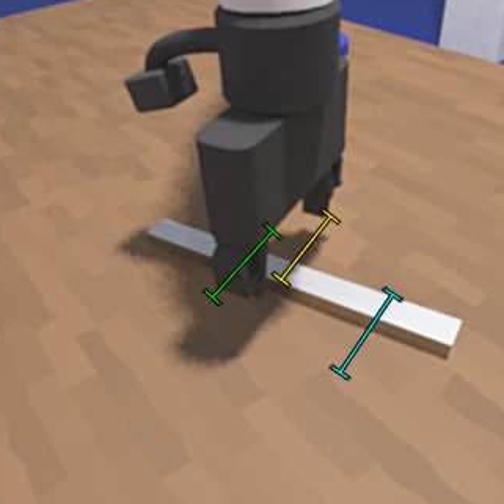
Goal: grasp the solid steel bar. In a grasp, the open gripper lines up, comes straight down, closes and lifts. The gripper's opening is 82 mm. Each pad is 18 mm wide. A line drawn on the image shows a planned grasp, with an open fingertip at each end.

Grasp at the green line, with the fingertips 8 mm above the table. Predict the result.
It's held firmly, and lifts cleanly.
